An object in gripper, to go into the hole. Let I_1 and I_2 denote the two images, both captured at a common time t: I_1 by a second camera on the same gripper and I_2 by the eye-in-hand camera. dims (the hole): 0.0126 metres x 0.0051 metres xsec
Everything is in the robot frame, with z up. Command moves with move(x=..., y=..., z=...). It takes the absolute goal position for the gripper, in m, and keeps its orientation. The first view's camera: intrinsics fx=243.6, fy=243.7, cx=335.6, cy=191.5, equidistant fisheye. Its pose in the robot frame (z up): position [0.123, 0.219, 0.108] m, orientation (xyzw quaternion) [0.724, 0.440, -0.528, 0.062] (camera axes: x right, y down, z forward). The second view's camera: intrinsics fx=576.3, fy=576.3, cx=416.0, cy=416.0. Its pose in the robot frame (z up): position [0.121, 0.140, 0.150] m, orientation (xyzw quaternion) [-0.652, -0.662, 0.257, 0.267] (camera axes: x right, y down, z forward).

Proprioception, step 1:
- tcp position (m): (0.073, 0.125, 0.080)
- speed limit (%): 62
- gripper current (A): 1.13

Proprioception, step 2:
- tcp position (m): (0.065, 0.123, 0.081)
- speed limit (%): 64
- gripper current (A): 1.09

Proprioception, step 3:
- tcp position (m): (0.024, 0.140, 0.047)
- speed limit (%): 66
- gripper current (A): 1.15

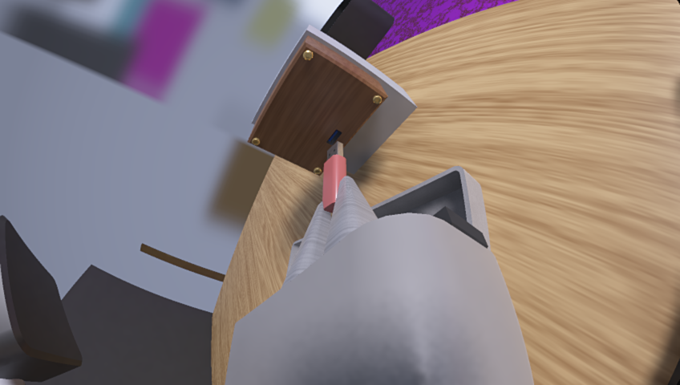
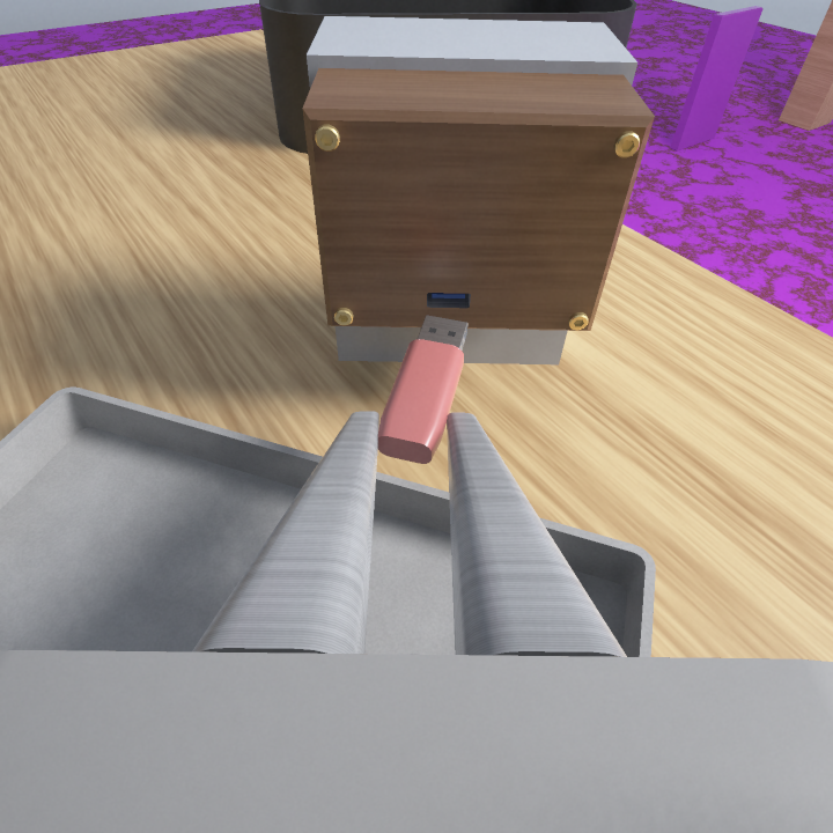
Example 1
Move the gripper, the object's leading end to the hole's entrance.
move(x=0.014, y=0.141, z=0.048)
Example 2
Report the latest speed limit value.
66%
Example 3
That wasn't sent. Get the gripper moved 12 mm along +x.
move(x=0.036, y=0.140, z=0.047)
